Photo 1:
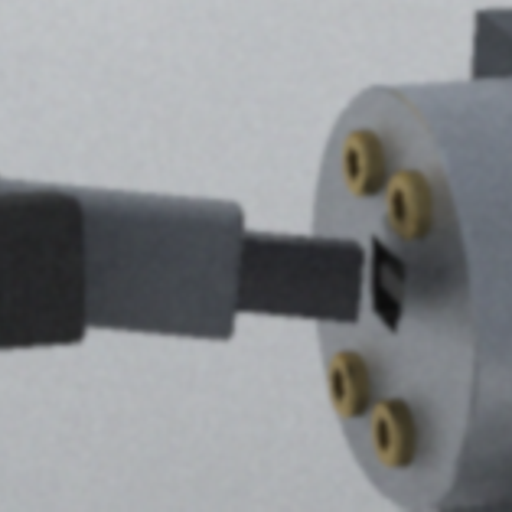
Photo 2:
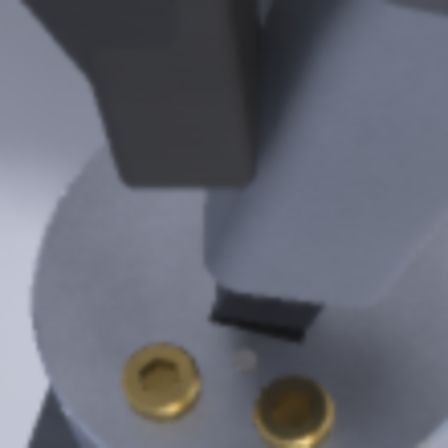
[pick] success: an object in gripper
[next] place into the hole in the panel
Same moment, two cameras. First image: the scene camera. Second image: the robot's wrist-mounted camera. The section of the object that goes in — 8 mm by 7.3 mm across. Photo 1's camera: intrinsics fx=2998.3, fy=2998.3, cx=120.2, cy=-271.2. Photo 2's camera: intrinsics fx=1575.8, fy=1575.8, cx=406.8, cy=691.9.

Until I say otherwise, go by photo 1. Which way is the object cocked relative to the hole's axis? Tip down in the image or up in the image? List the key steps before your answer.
Tip at (359, 282)
20 mm back along its center line: (155, 262)
If it were straight, that would be at (165, 298)
The difference has a component of 36.9 px up in the image
At about 10.55 px/mm, that's 36.9 / 10.55 = 3.5 mm
Its rear end leans asin(3.5 / 20) = 10° that way, so its tip points down in the image
Final answer: Down
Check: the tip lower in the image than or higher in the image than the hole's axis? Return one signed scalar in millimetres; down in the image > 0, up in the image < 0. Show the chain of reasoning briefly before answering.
Tip at (359, 282), hole at (386, 286)
Gap along the axis ≈ 2.9 mm
Pushed straight in, it lands at (386, 280)
Its miss has a component of 5.9 px up in the image
Scale that way ≈ 10.42 px/mm
Offset = 5.9 / 10.42 = 0.6 mm
Final answer: -0.6
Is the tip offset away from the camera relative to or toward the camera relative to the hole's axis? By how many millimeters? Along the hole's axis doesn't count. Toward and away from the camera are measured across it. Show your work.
Photo 1: tip at (359, 282), hole at (386, 286)
Photo 2: tip at (262, 282), hole at (267, 293)
Let g be the gap along the axis, d the offset away from photo 1's camera, and s the offset downward in photo 1
s ≈ -0.6 mm
In photo 1 it looks 2.6 mm out along the axis: 0.92 g + 0.38 d = 2.6
In photo 2 it looks -0.3 mm across the axis (right is positive): 1.0 d + 0.02 s = -0.3
Solving: g = 2.9 mm, d = -0.3 mm
Final answer: Toward, 0.3 mm
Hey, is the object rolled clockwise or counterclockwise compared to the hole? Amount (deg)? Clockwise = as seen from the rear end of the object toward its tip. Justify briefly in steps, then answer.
Across its tip, its midline runs from (355, 320) to (362, 245)
Matched to the hole, that would run from (355, 317) to (363, 247)
So it's rolled about 15° counterclockwise
Final answer: Counterclockwise, 15 degrees
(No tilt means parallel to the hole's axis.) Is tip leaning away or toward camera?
toward
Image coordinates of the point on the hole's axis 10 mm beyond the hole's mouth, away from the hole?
(291, 294)
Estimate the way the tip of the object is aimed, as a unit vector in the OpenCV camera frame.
[1.00, 0.10, -0.01]
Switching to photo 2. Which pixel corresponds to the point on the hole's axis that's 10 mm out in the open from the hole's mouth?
(256, 230)
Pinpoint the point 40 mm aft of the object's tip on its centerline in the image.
(408, 37)
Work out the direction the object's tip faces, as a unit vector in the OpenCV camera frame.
[-0.31, 0.13, 0.94]
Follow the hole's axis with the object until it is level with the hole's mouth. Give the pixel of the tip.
(265, 300)
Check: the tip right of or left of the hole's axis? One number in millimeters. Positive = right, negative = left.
-0.3
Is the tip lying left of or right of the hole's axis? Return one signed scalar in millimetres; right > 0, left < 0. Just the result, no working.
-0.3
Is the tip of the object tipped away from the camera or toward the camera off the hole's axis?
Away
